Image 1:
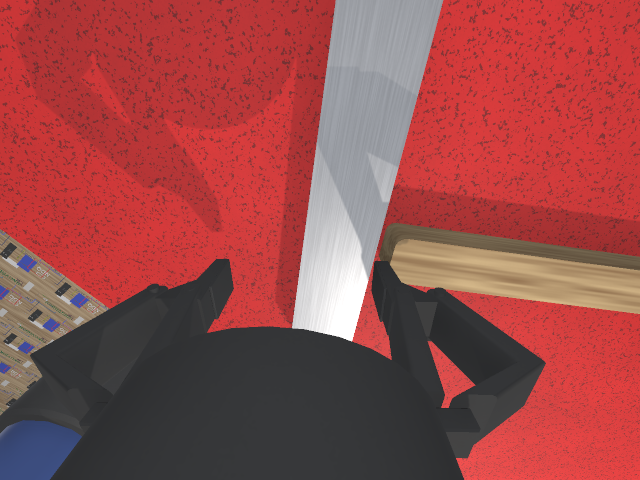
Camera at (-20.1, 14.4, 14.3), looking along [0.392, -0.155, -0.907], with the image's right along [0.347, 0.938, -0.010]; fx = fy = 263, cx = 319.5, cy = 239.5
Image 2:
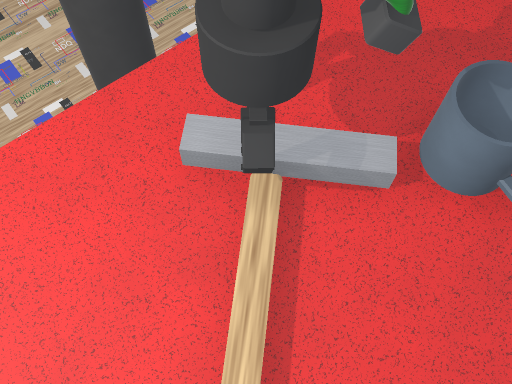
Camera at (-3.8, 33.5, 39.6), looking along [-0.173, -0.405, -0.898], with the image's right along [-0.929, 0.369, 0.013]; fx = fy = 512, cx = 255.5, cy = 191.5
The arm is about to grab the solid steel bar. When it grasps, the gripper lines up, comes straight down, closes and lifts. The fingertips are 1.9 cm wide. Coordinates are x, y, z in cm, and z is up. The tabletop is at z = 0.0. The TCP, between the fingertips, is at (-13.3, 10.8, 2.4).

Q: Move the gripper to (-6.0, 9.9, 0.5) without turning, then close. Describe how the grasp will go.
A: It slips out as the fingers close.

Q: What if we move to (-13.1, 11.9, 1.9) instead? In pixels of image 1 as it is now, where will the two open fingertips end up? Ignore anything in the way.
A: (255, 266) and (392, 268)

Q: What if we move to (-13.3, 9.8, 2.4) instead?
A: (216, 279) and (355, 281)
